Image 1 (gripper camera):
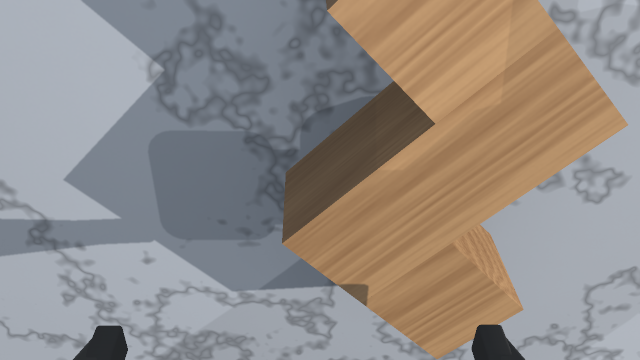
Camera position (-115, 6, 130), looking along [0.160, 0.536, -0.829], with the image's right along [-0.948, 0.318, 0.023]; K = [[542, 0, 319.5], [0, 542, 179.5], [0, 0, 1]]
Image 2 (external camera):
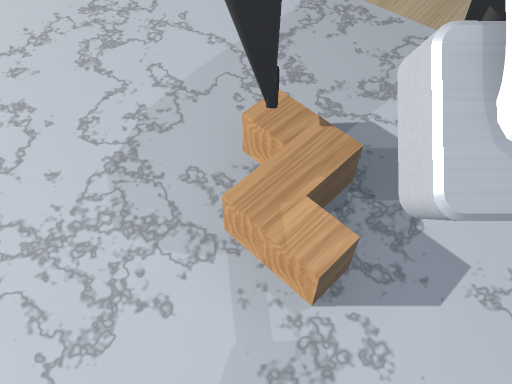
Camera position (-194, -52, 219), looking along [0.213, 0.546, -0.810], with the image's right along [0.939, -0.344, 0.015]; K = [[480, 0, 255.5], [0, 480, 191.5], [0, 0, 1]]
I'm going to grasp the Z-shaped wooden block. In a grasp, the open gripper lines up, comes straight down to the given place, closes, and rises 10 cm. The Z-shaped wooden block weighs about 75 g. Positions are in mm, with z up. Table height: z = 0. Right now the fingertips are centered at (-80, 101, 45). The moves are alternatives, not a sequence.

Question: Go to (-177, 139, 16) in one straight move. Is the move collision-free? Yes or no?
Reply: No

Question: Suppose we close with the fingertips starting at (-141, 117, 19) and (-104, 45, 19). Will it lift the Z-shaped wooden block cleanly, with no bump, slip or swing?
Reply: Yes

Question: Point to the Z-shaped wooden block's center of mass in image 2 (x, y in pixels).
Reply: (293, 187)

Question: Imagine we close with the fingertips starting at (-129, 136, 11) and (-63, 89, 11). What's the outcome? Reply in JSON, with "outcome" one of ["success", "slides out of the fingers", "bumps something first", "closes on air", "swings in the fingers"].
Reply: {"outcome": "slides out of the fingers"}

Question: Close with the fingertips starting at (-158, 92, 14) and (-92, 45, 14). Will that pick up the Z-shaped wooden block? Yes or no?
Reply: Yes

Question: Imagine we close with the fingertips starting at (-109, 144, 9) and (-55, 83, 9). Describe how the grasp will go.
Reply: It slips out of the fingers as they lift.

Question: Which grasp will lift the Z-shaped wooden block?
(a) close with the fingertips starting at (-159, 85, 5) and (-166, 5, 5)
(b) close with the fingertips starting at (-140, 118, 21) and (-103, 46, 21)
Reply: (b)

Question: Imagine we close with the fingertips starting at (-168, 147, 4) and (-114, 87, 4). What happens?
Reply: A finger hits the Z-shaped wooden block on the way in.

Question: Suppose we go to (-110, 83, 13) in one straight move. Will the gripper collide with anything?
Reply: No

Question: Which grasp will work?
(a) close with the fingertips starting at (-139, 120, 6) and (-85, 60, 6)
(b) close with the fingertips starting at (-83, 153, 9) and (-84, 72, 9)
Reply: (a)

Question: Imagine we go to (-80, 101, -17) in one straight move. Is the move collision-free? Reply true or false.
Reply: false

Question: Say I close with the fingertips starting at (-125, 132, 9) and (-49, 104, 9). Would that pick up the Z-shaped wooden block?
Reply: No

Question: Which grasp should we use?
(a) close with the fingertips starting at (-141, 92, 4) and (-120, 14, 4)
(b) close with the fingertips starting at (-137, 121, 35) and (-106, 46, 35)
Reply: (a)
